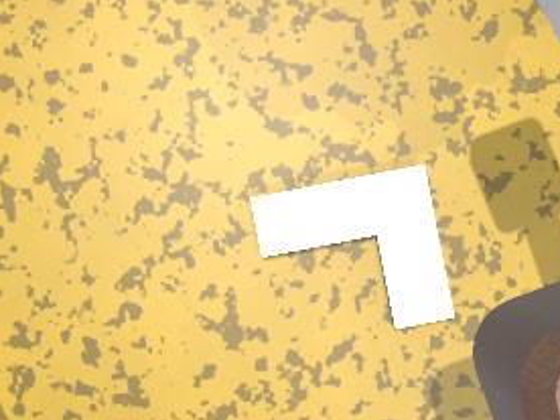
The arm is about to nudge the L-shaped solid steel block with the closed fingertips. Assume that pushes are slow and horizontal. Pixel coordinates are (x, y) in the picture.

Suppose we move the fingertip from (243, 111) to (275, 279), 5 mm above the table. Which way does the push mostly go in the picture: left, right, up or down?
down

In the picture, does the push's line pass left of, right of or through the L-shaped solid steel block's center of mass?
Left of it

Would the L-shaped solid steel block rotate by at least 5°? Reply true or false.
true
